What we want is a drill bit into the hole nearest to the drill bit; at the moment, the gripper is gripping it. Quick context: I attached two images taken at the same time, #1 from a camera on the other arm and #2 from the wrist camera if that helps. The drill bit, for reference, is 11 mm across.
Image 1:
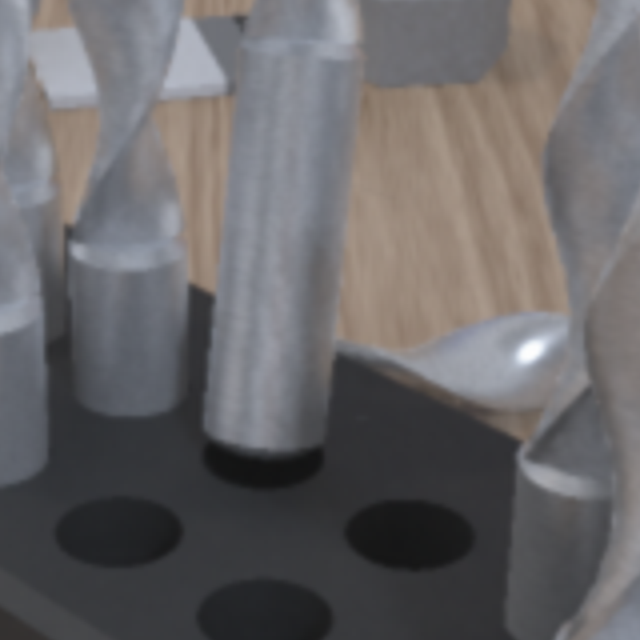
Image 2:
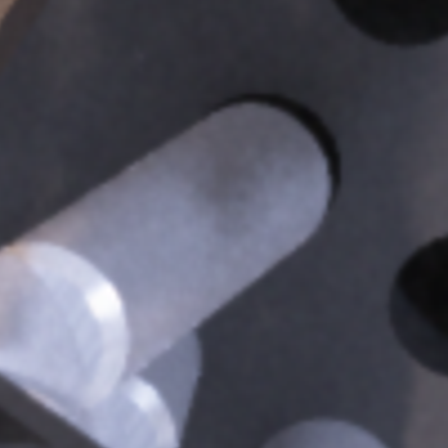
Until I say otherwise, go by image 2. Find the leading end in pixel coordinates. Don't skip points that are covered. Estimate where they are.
[260, 175]
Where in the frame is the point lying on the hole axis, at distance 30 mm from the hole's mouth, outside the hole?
[218, 320]
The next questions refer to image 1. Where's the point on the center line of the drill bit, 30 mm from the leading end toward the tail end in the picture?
[295, 114]
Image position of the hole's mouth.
[263, 456]
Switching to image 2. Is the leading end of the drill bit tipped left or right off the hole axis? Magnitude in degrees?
Right, 16 degrees
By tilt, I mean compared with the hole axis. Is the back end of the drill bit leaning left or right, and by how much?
Left, 16°
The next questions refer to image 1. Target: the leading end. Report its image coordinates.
[262, 443]
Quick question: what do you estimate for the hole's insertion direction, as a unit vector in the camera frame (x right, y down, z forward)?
[0.01, 0.86, 0.50]
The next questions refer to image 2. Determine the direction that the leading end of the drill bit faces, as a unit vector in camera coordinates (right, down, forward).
[0.46, -0.34, 0.82]
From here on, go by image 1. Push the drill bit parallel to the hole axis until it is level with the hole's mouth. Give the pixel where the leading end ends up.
[262, 457]
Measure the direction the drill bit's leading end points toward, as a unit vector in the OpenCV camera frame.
[-0.08, 0.96, 0.25]
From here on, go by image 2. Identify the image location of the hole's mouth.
[261, 169]
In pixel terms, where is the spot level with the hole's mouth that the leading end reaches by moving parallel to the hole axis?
[262, 169]
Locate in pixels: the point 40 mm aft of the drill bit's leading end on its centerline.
[12, 352]
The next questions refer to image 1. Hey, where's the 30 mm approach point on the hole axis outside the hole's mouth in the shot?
[267, 153]
